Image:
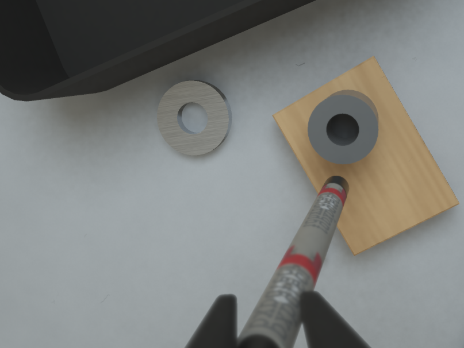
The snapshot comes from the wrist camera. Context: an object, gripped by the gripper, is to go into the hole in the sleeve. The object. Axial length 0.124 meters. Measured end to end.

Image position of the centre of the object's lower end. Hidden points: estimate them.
(336, 187)
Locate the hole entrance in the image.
(342, 129)
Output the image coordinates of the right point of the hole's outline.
(359, 130)
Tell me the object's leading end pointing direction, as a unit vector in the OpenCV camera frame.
[0.24, -0.14, 0.96]
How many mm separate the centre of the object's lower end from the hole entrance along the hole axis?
Unclear from nearly end-on: probably 0 to 17 mm. A look from the side would help.
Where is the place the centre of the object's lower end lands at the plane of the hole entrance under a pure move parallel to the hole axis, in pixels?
(338, 181)
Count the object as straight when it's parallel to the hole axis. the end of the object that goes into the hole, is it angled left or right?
right
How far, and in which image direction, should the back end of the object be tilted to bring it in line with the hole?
1.9° to the right
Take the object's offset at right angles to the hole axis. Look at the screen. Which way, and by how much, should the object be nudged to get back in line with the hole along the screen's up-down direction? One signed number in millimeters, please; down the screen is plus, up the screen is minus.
-19 mm
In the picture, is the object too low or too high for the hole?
It's too low in the picture.
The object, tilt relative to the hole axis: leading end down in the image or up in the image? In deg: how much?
1.1 degrees up
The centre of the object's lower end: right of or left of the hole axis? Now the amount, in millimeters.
1 mm left
